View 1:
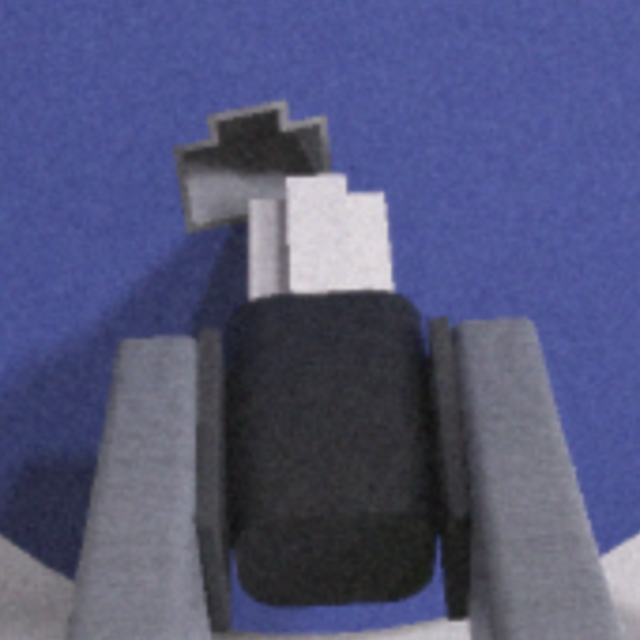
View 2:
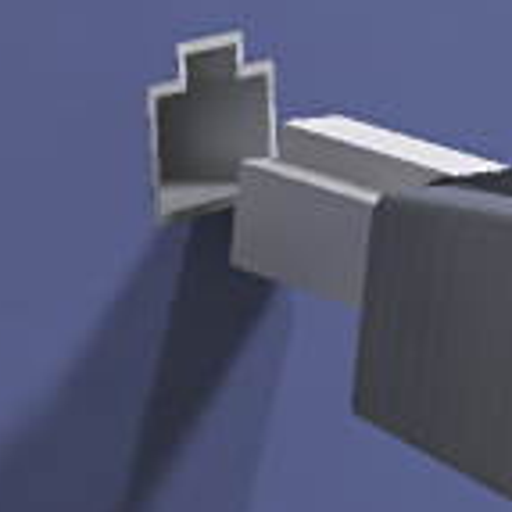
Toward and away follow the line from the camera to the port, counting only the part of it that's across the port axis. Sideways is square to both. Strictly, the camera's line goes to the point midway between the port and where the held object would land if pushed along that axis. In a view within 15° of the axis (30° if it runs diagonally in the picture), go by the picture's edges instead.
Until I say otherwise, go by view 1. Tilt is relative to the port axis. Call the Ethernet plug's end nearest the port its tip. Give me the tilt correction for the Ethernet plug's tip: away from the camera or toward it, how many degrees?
Away from the camera, 5°
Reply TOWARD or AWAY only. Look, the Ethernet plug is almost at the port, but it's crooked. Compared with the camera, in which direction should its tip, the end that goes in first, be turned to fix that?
AWAY
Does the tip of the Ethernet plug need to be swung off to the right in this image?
No.
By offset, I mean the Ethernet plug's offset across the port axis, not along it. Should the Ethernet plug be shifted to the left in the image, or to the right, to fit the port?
It should be shifted to the left.
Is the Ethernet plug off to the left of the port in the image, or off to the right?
It's off to the right.
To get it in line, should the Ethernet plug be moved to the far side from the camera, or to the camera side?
To the camera side, 5.5 mm.
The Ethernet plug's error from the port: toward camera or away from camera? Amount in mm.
Away from camera, 5.5 mm.
